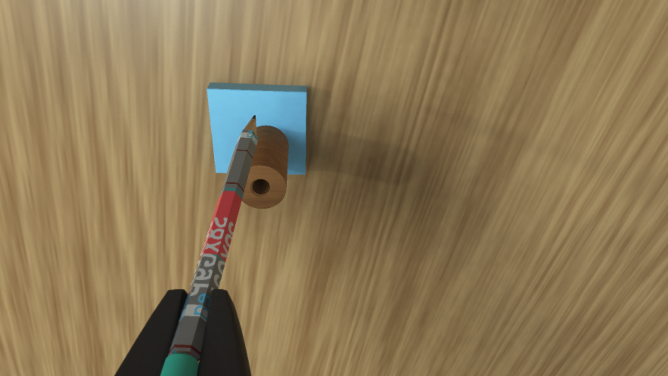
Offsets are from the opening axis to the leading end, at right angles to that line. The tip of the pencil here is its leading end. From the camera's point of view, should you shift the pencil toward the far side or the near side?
The far side

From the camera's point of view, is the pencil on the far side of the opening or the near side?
The near side

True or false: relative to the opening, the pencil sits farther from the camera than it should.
False

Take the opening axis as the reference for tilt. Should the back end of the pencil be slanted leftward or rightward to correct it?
It should be slanted rightward.

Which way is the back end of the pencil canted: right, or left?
It's canted left.

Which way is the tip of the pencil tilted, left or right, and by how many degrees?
Right, 2.3 degrees

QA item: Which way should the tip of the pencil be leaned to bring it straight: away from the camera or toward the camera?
The tip should be leaned 8.4° away from the camera.

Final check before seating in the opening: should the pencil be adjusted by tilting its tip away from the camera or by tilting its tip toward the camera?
It should be adjusted by tilting its tip 8.4° away from the camera.

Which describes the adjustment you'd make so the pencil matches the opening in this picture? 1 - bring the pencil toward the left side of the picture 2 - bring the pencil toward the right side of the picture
2
